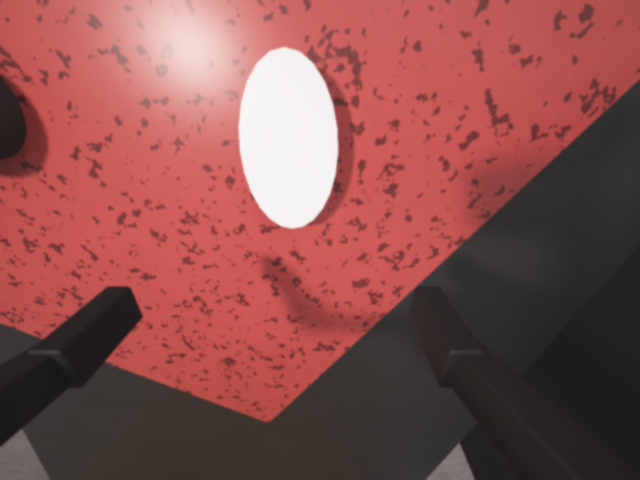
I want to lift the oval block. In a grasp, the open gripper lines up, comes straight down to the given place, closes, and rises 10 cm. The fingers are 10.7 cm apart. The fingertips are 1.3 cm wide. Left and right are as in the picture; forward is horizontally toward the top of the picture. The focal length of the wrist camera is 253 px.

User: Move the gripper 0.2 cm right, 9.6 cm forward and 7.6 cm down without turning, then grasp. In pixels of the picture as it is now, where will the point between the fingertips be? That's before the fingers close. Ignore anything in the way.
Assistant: (288, 44)

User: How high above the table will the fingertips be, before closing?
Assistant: 0.5 cm

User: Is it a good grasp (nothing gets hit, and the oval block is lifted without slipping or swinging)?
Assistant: No
